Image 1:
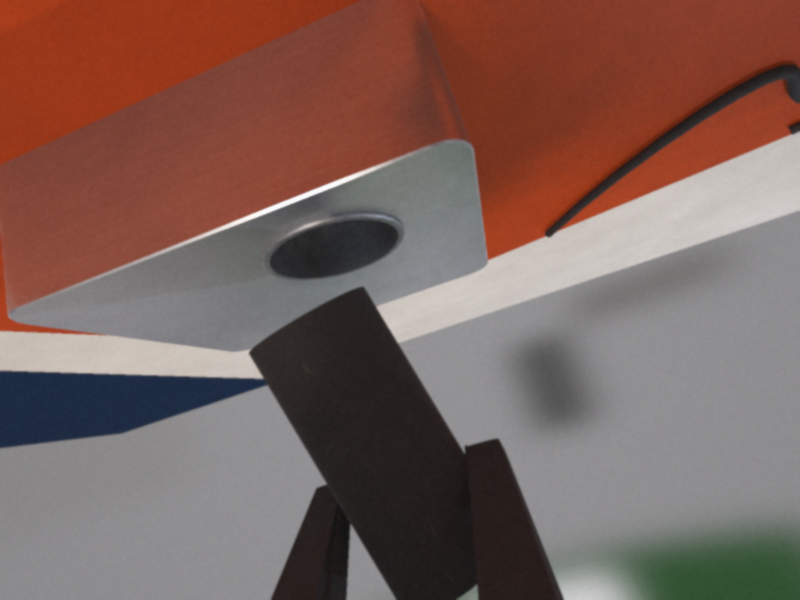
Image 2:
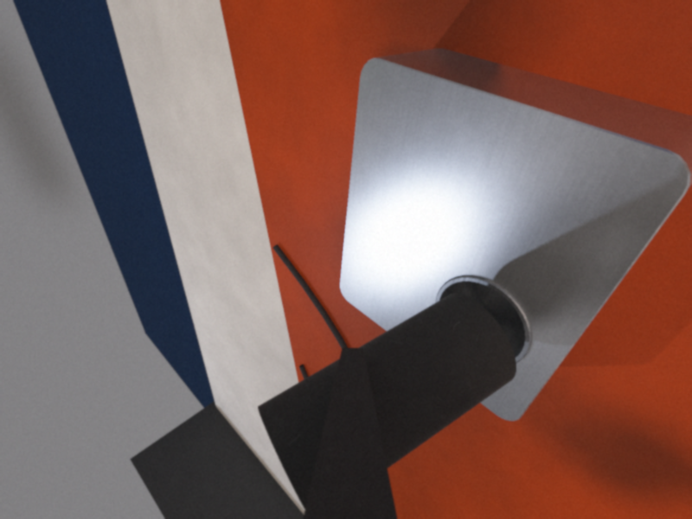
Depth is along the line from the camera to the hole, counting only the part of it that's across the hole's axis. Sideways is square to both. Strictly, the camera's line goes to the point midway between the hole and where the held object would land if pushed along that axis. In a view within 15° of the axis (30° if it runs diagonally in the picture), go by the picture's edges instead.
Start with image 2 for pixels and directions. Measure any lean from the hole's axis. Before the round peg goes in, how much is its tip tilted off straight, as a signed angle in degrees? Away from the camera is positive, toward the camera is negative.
-16°
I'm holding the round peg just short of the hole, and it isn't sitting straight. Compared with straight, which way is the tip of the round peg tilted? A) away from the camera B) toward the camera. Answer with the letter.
B
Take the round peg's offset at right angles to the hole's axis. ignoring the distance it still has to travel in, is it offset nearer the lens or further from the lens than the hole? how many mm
nearer the lens, 9.5 mm
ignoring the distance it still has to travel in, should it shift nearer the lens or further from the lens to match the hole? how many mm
further from the lens, 9.5 mm
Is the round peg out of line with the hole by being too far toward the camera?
Yes
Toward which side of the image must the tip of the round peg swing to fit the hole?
Left
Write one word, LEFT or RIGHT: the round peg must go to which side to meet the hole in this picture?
LEFT
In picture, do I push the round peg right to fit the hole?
No
